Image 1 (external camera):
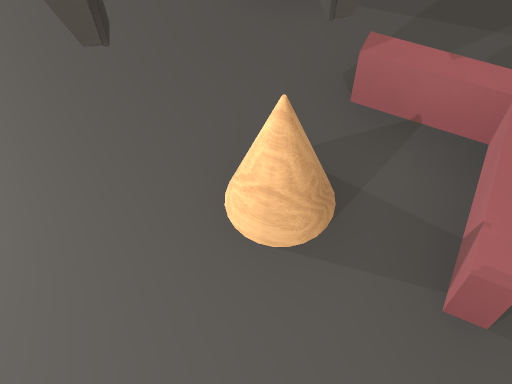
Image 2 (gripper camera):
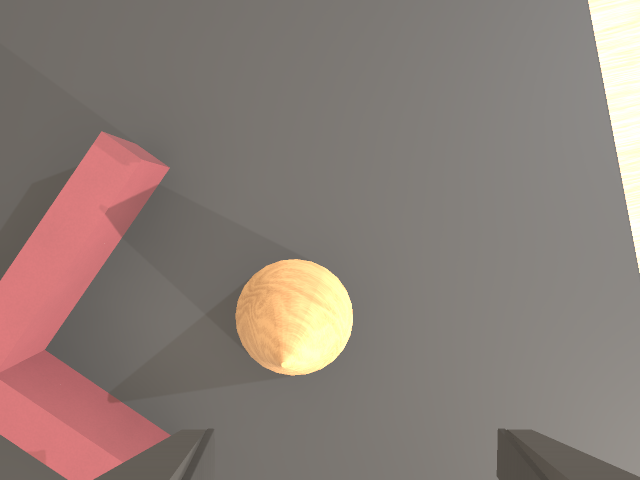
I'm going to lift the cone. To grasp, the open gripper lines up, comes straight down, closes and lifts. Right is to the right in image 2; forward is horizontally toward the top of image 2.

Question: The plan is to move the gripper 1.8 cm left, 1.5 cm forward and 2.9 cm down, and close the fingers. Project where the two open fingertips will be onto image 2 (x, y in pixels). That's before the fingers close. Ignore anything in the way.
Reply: [177, 360] and [407, 360]

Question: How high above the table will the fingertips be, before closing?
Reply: 5.7 cm

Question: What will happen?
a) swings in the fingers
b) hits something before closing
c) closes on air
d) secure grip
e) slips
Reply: d
